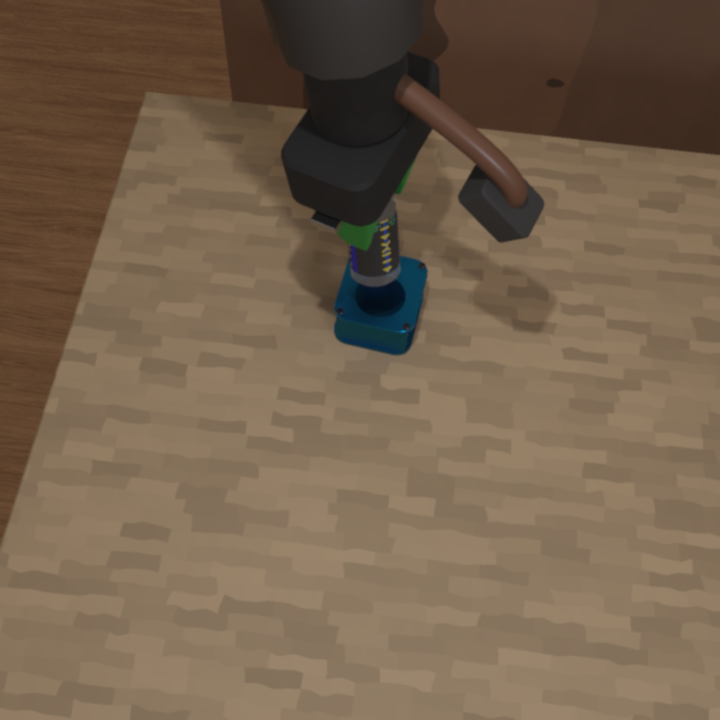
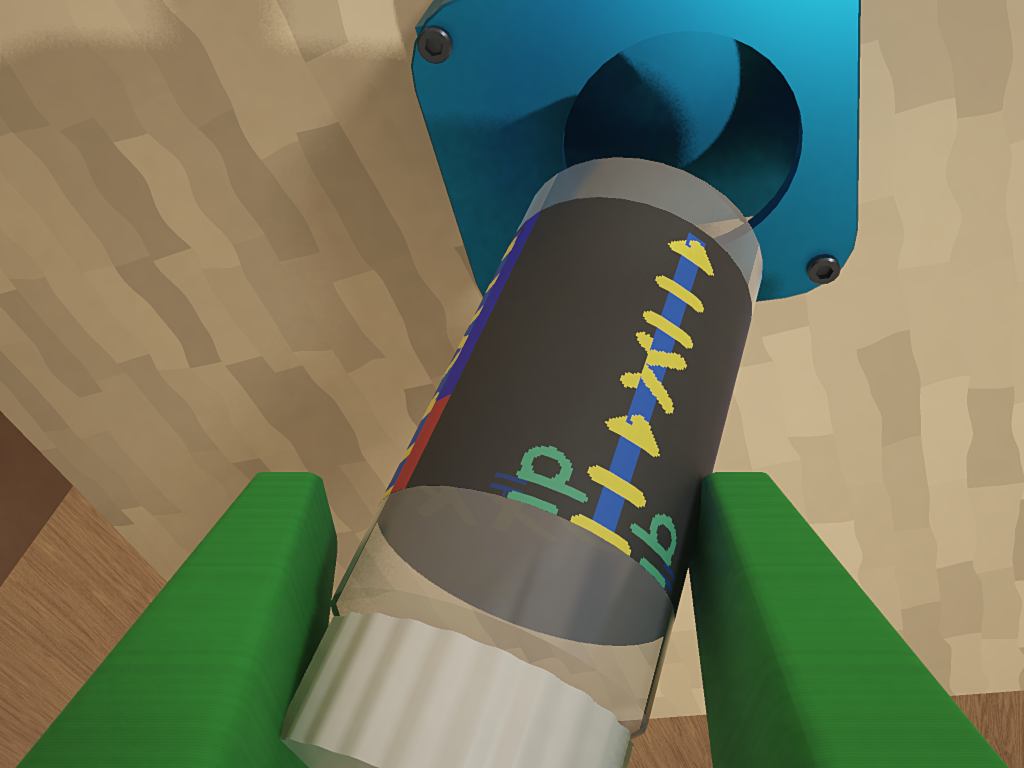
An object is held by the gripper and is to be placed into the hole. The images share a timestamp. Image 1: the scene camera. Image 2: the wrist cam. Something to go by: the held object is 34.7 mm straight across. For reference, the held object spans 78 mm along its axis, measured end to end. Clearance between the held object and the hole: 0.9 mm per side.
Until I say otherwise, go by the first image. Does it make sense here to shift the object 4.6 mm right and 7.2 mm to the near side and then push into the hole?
No. Tilt the object's rear end 8 deg right and 18 deg to the near side, pivoting on its leading end. Then make that move, and push it straight in.

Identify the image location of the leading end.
(375,272)

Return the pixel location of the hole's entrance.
(380,295)

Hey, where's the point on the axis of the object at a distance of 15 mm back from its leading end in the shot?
(374,255)

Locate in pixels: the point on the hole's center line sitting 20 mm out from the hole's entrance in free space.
(381,279)

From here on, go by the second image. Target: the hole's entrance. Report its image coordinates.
(679,153)

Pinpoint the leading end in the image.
(642,247)

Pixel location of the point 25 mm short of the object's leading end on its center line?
(592,379)

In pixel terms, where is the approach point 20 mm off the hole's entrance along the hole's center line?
(683,215)

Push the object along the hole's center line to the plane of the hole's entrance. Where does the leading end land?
(642,193)

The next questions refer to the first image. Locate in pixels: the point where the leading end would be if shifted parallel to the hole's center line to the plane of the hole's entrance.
(374,286)
